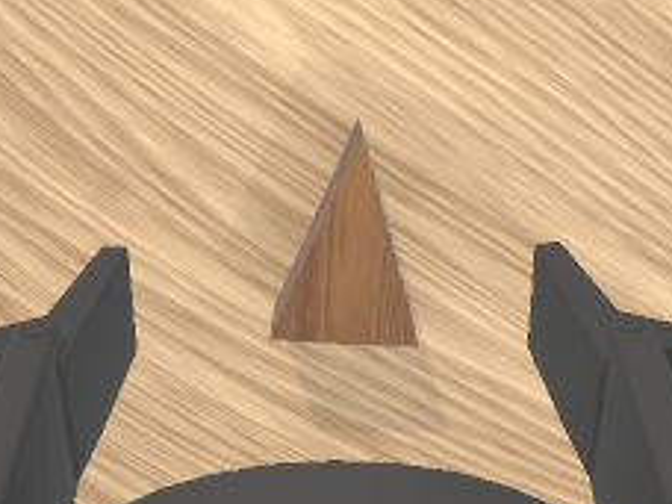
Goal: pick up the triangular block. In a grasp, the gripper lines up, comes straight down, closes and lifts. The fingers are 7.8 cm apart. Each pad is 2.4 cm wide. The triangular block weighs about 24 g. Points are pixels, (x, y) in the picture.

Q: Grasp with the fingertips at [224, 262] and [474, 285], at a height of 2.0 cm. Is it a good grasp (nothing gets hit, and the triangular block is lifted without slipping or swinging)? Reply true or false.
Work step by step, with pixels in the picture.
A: Way in: clear.
The fingers overlap it by 0.4 cm from their tips.
Width at the pads: 3.8 cm
Once gripped, the pads press on it about 20° from head-on.
Weight: about 24 g
Center of mass: [348, 264], 0.1 cm horizontally from the middle of where it's gripped
The pads can hold that.
Answer: true
